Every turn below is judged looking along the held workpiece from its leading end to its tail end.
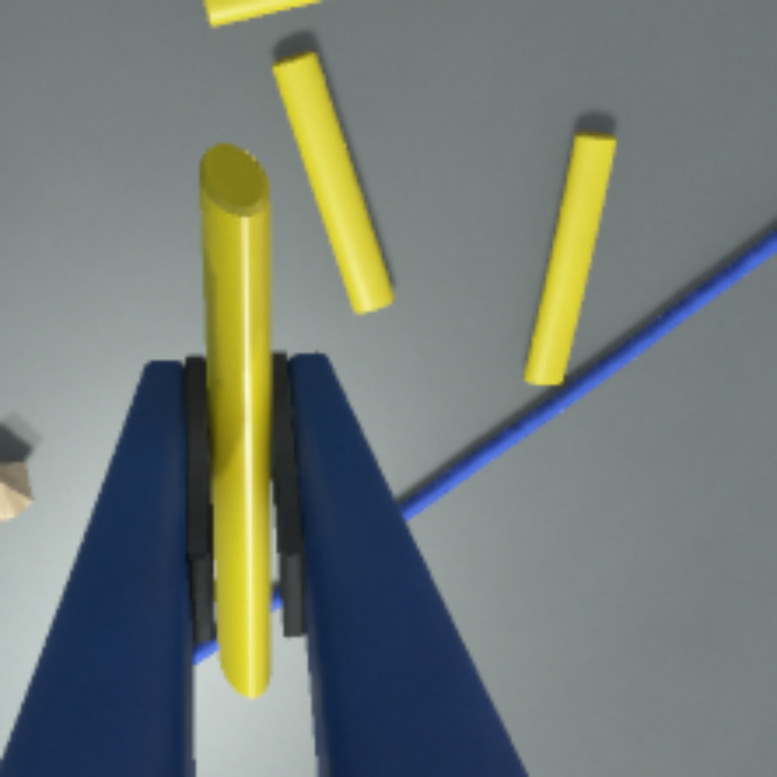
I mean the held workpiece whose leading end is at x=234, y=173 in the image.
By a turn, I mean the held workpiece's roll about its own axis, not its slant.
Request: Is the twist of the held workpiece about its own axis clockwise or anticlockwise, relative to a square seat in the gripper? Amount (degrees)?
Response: 11° anticlockwise

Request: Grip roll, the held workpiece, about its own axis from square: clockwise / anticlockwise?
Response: Anticlockwise
